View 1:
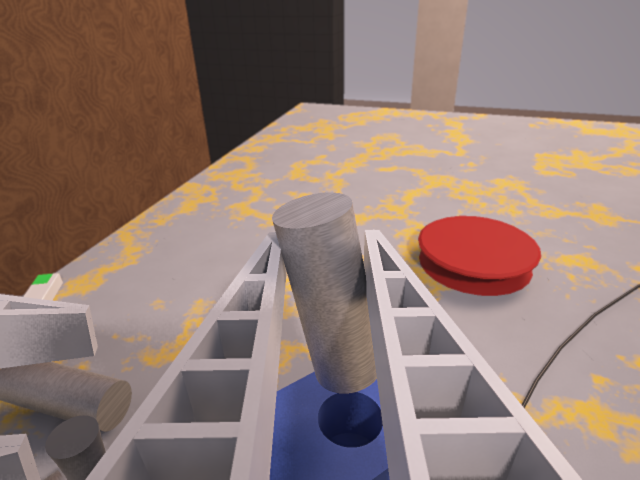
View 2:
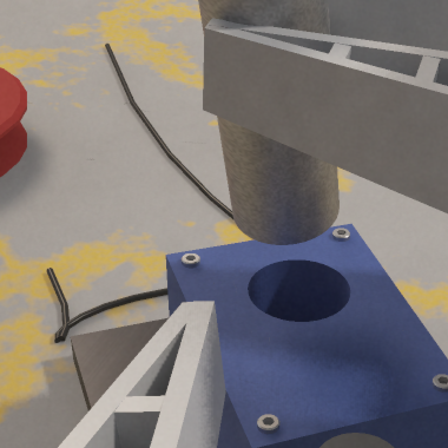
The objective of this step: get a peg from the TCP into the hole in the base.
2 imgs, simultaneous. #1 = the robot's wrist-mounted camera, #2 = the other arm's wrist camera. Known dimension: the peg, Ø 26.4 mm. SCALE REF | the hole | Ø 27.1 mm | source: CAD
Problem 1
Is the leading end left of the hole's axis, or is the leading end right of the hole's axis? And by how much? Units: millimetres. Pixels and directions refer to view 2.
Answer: left, 4 mm

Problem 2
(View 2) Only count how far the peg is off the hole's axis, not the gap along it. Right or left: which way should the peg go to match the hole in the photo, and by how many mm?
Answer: Right, 4 mm

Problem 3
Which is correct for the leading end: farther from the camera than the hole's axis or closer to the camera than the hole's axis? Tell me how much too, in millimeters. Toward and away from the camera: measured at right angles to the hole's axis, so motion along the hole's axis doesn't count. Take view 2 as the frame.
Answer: 0 mm

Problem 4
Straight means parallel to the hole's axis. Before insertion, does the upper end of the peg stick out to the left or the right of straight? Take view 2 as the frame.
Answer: left

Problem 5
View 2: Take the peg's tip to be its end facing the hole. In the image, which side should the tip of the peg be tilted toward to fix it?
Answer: Left

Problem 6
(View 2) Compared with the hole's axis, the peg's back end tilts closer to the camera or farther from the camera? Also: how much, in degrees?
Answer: closer, 9°

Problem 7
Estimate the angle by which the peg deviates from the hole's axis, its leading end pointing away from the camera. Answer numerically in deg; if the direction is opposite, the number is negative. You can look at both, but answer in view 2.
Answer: 9
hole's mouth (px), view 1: (350, 417)
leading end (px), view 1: (348, 367)
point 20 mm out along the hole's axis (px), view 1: (350, 384)
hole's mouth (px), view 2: (299, 289)
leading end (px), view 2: (286, 208)
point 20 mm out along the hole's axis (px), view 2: (302, 226)
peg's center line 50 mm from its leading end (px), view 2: (266, 29)
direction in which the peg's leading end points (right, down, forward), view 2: [0.02, 0.67, 0.74]
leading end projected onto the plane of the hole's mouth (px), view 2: (283, 288)
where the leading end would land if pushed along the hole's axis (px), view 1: (347, 409)

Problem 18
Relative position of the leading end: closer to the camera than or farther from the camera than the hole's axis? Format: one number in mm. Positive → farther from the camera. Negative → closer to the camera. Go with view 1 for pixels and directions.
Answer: 4

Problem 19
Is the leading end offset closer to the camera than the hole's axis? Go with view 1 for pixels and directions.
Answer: no
